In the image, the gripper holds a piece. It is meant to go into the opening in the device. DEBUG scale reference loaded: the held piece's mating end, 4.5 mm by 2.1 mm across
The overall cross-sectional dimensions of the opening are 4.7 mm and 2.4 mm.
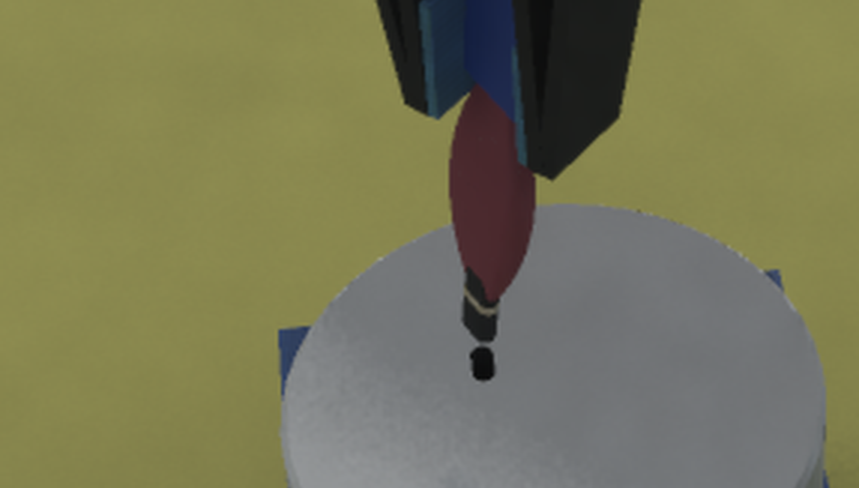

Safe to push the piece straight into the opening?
No. Tilt the piece's rear end 6 degrees left, pivoting on its tip. Turn it 28 degrees clockwise, as seen from its rear end. Shift the piece 2 mm farther from the camera. Then push it straight in.
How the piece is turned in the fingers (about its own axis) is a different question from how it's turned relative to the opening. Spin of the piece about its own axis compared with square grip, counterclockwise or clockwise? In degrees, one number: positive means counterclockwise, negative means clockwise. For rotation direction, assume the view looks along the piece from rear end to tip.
-18
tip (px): (478, 328)
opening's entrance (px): (482, 363)
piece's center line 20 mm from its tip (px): (491, 186)
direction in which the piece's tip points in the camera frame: [-0.14, 0.77, 0.62]
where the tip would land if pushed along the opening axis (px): (482, 382)
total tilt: 7 degrees
